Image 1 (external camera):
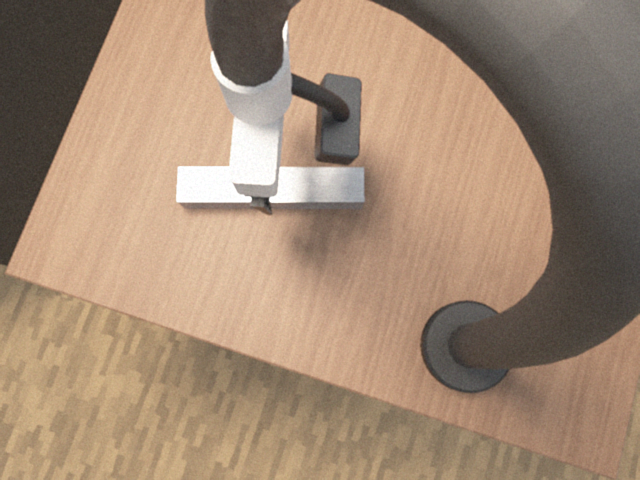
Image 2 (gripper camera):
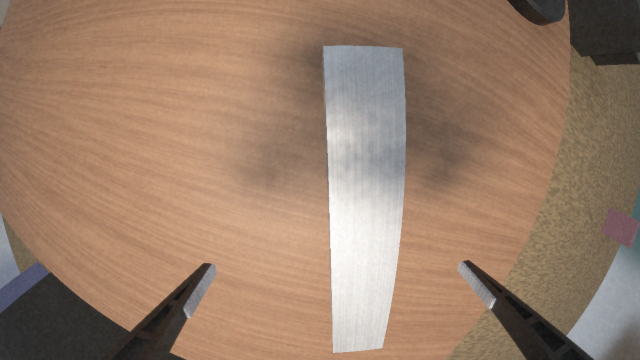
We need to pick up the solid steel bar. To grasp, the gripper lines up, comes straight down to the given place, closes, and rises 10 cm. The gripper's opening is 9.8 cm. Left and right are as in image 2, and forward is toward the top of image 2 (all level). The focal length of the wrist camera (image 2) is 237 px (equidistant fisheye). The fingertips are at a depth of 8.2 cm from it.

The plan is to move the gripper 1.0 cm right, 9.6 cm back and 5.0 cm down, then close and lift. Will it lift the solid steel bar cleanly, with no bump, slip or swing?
No.

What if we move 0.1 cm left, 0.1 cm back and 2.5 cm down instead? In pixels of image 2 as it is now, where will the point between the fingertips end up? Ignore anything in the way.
[337, 244]

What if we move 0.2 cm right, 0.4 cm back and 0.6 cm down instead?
[346, 273]

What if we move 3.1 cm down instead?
[337, 237]

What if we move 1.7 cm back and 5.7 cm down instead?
[333, 242]
